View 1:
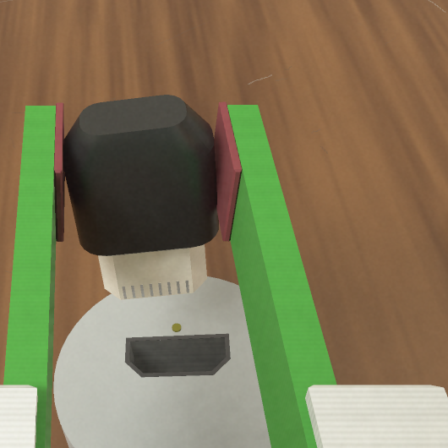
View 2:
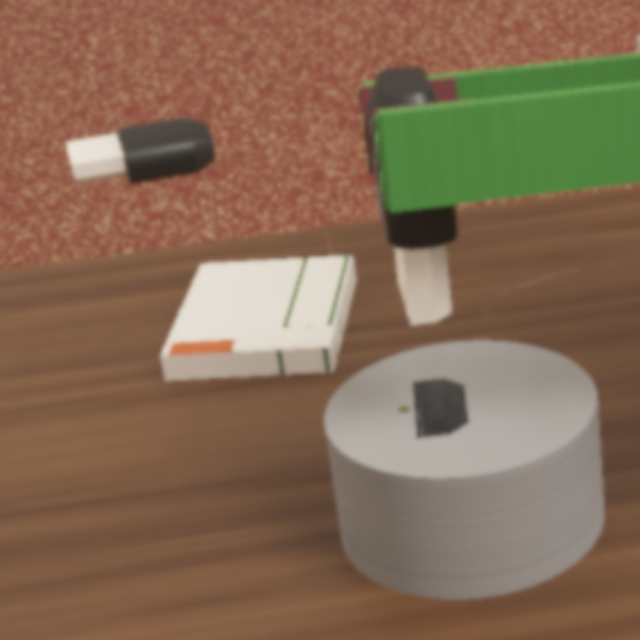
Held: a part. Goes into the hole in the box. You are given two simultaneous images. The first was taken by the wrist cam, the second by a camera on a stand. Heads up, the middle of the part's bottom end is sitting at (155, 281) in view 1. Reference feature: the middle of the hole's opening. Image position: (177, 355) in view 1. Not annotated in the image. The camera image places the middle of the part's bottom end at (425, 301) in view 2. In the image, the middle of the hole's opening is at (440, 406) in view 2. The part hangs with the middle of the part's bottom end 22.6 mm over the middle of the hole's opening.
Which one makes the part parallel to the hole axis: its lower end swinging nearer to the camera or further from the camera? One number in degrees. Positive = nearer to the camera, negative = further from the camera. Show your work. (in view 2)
Lower end at (425, 301)
30 mm back along its center line: (409, 141)
If it were straight, that would be at (408, 143)
The difference has a component of 2.3 px further from the camera
At about 2.08 px/mm, that's 2.3 / 2.08 = 1.1 mm
Its upper end leans asin(1.1 / 30) = 2° that way, so its lower end points nearer to the camera
So: -2
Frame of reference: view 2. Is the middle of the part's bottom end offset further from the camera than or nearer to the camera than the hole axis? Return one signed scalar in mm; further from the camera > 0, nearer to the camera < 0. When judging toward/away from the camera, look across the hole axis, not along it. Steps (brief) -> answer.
View 2: lower end at (425, 301), hole at (440, 406)
View 1: lower end at (155, 281), hole at (177, 355)
Let g be the gap along the axis, d the offset away from view 2's camera, and s the offset to the right in view 2
s ≈ -0.6 mm
In view 2 it looks 18.9 mm out along the axis: 0.87 g + 0.49 d = 18.9
In view 1 it looks -1.5 mm across the axis (right is positive): 0.99 d - 0.14 s = -1.5
Solving: g = 22.6 mm, d = -1.6 mm
So: -1.6
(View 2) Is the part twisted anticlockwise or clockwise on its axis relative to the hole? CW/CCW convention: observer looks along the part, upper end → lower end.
anticlockwise
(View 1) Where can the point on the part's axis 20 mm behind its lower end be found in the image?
(145, 206)
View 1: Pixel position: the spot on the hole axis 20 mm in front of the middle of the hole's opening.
(165, 292)
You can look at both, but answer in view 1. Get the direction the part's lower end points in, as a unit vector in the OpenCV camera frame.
[0.16, 0.77, 0.62]
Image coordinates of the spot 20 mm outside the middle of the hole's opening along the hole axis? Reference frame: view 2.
(430, 310)
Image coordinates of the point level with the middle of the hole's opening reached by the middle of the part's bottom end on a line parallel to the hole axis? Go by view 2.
(437, 411)
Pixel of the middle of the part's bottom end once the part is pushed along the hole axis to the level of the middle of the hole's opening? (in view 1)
(169, 353)
